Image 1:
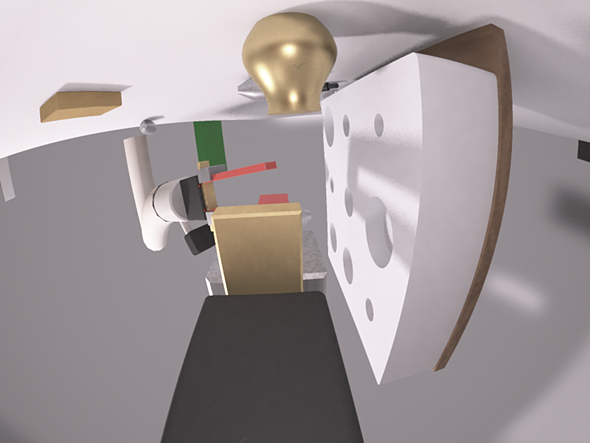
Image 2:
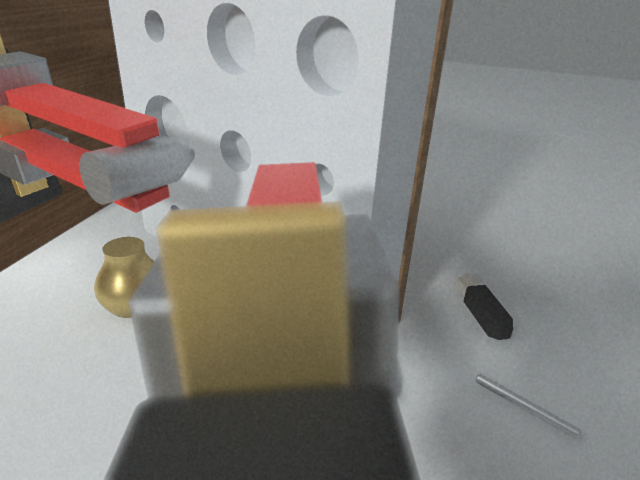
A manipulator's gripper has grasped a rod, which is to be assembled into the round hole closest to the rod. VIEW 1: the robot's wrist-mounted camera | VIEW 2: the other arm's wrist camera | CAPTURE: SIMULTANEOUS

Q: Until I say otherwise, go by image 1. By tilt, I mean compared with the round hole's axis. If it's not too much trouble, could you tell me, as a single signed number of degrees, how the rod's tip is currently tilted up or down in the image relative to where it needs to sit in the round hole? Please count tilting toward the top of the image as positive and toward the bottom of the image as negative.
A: +3°
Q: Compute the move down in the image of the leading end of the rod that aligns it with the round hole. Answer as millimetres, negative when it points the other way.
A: -6.6
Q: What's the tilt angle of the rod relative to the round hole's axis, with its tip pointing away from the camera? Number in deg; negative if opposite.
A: 0
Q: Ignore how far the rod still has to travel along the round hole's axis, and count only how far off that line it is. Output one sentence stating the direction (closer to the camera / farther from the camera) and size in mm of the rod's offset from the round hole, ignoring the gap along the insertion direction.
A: The rod is 1.3 mm farther from the camera.
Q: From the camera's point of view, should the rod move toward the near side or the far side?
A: Toward the near side.
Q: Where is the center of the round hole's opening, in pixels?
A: [348, 201]
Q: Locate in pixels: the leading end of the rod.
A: [310, 214]
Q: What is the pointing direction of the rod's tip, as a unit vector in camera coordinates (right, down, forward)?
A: [0.99, -0.15, 0.02]
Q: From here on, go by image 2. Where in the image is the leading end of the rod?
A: [190, 153]
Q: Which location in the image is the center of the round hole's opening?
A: [235, 151]
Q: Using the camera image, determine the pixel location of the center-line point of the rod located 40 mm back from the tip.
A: [113, 173]
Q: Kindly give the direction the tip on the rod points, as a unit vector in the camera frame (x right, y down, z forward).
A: [0.58, -0.34, 0.74]
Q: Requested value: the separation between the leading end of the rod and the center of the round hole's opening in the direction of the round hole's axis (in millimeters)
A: 28.4 mm
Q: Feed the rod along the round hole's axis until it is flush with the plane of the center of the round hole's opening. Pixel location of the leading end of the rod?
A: [233, 138]
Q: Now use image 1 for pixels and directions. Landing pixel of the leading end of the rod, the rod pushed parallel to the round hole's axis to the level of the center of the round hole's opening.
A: [348, 211]
